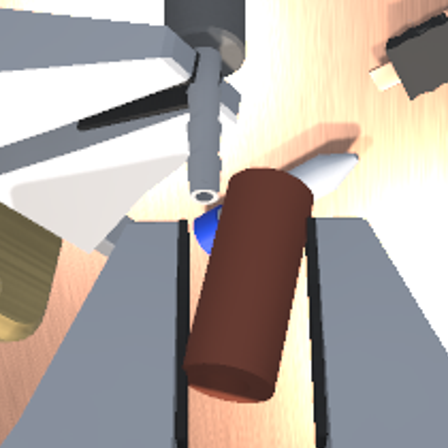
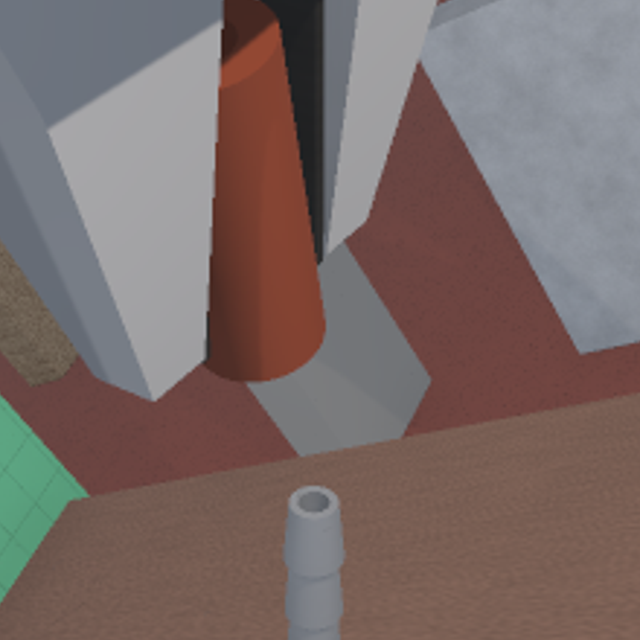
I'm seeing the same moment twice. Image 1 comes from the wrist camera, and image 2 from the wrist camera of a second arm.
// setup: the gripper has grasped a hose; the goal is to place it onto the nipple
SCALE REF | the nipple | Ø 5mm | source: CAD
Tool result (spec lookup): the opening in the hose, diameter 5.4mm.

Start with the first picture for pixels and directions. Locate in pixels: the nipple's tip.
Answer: (204, 197)

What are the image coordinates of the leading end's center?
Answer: (271, 191)

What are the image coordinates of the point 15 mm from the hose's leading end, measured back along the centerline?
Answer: (247, 296)

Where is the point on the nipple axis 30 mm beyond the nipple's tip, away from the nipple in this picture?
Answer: (204, 403)

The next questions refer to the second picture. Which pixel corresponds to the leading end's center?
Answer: (259, 335)

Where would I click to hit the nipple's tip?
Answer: (313, 502)

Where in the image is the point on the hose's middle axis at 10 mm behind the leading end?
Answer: (239, 238)

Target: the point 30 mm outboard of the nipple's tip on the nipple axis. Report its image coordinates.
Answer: (313, 134)

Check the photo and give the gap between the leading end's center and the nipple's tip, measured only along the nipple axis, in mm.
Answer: 6.3

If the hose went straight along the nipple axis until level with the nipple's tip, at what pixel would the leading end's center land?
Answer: (262, 398)

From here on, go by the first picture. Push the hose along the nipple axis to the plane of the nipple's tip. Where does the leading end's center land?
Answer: (269, 149)

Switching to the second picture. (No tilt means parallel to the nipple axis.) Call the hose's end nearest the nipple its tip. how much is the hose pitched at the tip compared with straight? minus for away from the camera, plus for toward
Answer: -10°

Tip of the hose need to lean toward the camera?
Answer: Yes

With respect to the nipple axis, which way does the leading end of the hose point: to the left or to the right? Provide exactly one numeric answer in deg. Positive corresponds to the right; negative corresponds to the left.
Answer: 7

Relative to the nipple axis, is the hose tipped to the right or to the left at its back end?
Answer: left

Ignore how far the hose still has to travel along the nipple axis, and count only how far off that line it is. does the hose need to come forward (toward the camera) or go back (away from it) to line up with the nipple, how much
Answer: forward, 13.5 mm

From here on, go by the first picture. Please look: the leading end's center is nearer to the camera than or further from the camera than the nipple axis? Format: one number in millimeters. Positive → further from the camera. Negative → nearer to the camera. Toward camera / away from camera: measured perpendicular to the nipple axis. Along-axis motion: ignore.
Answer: -11.1

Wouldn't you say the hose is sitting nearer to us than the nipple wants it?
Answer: Yes
